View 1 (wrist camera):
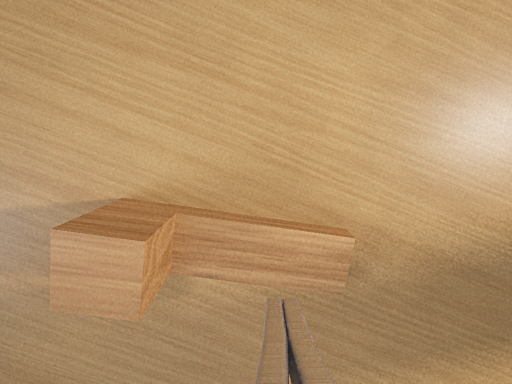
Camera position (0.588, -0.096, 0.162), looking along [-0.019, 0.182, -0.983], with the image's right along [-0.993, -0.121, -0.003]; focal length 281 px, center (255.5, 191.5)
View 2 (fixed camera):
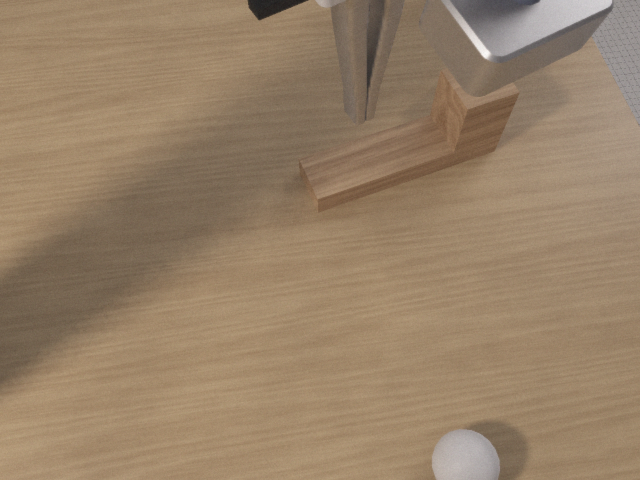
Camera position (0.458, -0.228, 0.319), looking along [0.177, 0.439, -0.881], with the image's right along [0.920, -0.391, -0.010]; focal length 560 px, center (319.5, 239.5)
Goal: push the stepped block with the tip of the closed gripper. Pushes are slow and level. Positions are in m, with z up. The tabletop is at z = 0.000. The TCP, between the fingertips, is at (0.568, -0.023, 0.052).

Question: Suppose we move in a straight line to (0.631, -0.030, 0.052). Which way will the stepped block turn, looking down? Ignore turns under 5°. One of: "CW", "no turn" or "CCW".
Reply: no turn
